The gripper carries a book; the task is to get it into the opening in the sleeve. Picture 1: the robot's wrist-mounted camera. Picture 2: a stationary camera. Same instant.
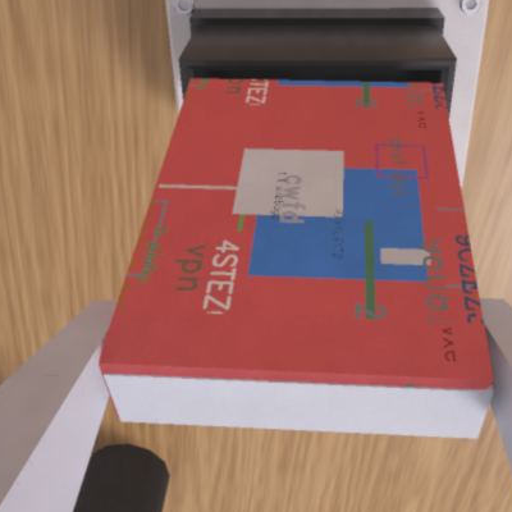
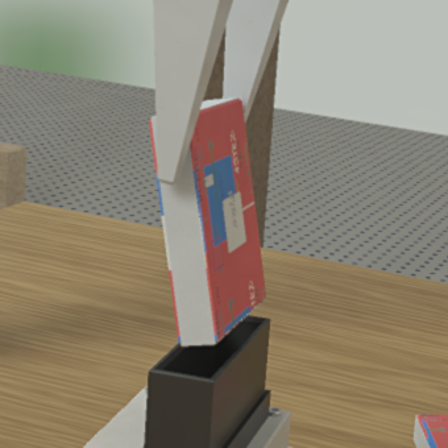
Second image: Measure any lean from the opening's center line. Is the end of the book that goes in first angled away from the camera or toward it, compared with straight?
toward
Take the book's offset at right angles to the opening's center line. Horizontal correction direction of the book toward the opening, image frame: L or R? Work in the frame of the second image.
L
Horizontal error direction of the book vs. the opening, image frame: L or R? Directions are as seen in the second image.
R
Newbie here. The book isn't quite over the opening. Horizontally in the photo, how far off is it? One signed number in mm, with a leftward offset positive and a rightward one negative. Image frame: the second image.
-3.7 mm
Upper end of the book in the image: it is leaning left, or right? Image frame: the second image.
left
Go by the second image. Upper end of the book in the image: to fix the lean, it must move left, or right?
right
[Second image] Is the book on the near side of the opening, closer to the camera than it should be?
Yes
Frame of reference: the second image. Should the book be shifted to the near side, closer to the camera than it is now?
No
